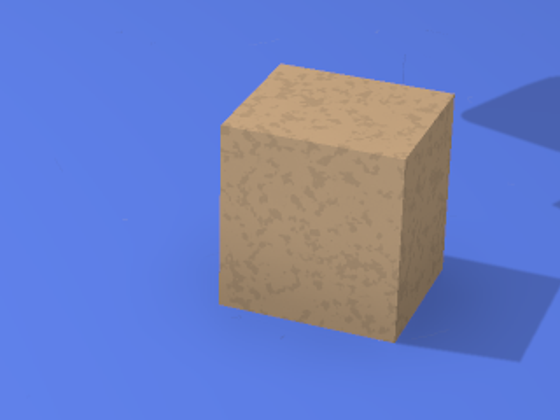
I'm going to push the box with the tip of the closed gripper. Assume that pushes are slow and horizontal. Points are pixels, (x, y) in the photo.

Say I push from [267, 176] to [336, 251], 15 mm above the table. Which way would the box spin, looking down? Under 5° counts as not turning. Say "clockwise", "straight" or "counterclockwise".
counterclockwise
